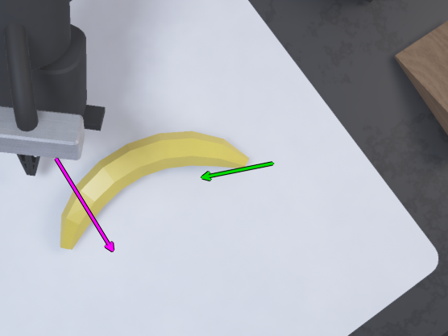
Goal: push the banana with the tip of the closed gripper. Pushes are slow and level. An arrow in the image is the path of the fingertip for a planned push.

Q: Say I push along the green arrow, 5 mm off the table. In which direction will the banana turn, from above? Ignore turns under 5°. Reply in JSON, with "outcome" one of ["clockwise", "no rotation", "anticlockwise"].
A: {"outcome": "no rotation"}
